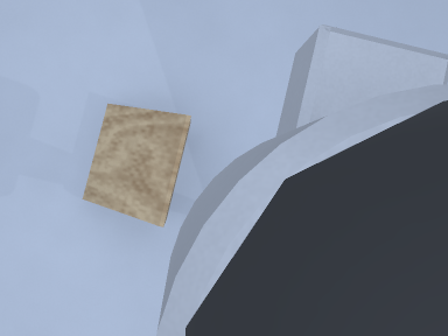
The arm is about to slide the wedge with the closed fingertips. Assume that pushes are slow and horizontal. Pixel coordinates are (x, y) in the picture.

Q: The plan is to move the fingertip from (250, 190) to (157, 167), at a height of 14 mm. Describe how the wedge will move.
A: It slides along with almost no turn.
